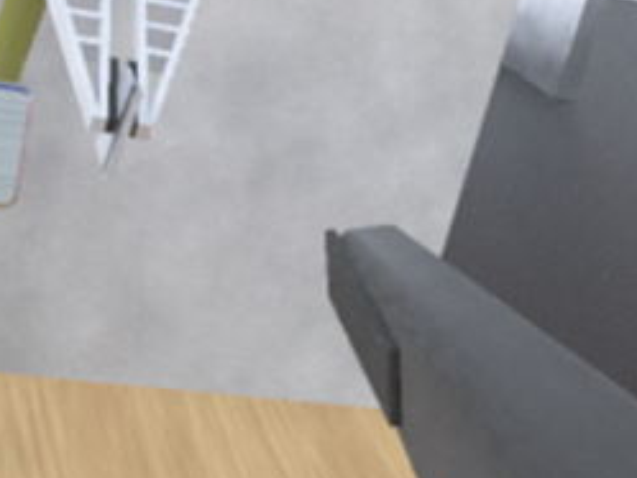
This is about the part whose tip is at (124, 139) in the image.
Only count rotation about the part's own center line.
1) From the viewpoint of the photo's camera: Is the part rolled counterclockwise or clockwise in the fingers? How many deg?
8.7° clockwise
